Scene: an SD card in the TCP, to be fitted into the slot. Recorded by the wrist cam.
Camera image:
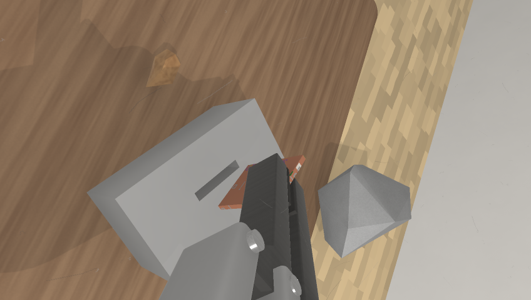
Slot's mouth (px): [218, 179]
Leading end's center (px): [234, 186]
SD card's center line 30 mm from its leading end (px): [287, 179]
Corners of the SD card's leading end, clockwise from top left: [247, 165], [250, 168], [220, 209], [217, 206]
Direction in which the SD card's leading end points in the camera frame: [-0.69, 0.15, 0.71]
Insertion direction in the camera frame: [-0.64, 0.02, 0.76]
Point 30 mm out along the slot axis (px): [259, 182]
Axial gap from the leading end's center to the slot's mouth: 0.0170 m
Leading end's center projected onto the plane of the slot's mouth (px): [212, 184]
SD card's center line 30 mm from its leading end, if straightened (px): [283, 191]
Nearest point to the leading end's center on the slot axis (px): [240, 181]
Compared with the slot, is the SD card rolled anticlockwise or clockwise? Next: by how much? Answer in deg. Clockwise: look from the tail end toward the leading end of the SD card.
Anticlockwise, 9°
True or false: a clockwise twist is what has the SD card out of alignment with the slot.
False
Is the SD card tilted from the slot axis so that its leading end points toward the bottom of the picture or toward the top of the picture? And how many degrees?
Down, 8°
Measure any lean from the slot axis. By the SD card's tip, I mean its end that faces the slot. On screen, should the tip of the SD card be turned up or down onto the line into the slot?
up
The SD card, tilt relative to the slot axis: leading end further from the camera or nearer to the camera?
Nearer
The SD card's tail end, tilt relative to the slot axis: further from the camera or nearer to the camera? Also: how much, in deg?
Further, 3°
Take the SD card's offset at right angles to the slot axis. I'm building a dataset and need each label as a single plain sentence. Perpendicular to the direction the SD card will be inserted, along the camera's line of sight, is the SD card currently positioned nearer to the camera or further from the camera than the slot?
It is positioned nearer to the camera.
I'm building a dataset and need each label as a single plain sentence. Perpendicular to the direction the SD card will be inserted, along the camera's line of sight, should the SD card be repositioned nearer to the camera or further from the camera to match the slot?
It should be repositioned further from the camera.
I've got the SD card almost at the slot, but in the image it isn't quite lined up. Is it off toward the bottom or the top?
bottom
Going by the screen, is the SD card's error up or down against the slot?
The error is down on the screen.
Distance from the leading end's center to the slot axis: 0.0034 m
